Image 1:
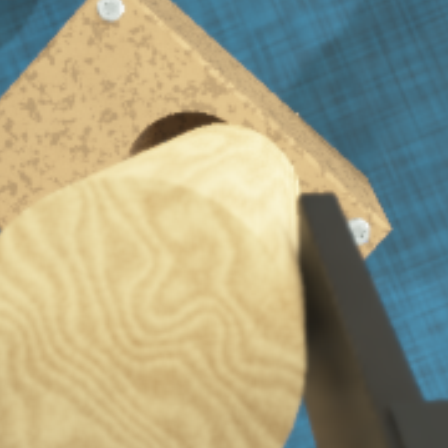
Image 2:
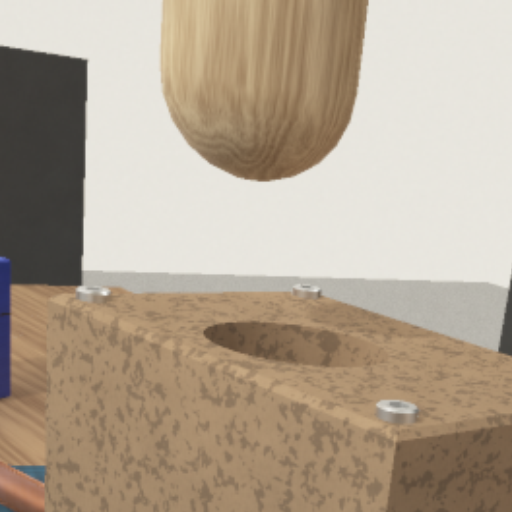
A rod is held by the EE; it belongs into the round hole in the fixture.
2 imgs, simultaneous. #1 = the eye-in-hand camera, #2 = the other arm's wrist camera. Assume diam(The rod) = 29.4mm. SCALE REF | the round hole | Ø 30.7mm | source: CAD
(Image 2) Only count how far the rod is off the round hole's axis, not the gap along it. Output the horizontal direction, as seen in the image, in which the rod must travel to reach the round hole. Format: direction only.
right

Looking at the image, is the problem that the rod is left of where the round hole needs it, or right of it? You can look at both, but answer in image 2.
It's left of it.

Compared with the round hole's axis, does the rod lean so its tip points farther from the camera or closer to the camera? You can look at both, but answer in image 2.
Farther

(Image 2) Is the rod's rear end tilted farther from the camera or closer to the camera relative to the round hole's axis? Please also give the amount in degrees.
4° closer

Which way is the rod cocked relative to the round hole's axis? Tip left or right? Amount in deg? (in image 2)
0°

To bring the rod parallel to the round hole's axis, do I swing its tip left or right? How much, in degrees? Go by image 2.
0°
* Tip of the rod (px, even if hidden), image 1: [227, 195]
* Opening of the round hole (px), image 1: [190, 180]
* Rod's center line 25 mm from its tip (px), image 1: [219, 209]
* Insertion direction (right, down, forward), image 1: [0.10, 0.01, 1.00]
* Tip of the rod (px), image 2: [251, 177]
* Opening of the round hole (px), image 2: [297, 343]
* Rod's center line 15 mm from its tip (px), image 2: [260, 72]
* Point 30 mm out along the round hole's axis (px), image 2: [317, 150]
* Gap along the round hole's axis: 24.6 mm
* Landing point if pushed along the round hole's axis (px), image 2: [239, 335]
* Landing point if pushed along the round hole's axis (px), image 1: [233, 177]

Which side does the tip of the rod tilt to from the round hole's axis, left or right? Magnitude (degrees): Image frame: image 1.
1° right

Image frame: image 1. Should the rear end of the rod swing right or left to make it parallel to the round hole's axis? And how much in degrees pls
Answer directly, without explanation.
1° right
